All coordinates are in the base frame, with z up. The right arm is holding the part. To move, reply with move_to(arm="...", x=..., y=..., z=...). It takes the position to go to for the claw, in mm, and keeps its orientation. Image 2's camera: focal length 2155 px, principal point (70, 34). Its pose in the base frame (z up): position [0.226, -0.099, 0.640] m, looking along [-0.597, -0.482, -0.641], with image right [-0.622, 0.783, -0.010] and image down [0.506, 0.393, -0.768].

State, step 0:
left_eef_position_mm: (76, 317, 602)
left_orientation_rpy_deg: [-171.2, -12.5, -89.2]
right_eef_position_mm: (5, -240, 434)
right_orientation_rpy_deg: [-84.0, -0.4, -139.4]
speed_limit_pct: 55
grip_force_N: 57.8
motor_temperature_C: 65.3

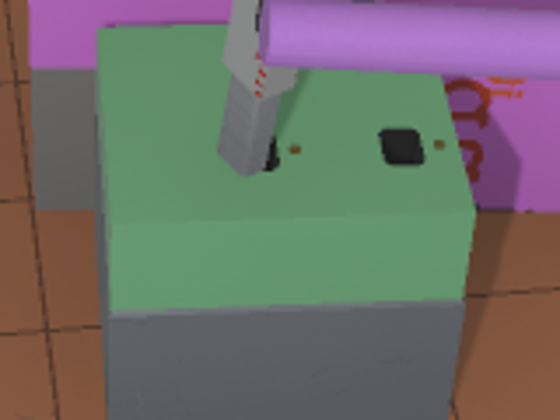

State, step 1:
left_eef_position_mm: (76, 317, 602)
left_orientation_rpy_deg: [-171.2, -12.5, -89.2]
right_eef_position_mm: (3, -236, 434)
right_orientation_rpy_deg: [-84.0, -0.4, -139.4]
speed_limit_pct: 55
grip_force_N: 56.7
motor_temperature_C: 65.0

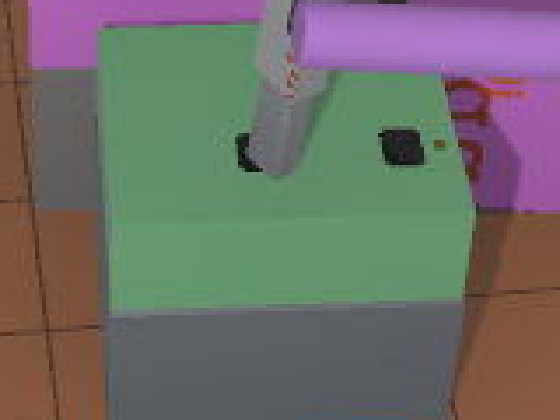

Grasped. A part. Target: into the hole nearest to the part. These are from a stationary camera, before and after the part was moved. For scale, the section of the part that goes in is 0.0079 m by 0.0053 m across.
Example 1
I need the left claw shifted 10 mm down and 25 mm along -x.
move_to(arm="left", x=51, y=317, z=592)

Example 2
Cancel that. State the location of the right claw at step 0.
(5, -240, 434)

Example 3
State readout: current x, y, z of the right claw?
(3, -236, 434)

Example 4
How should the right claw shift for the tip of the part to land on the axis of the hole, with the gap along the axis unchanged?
move_to(arm="right", x=2, y=-240, z=434)
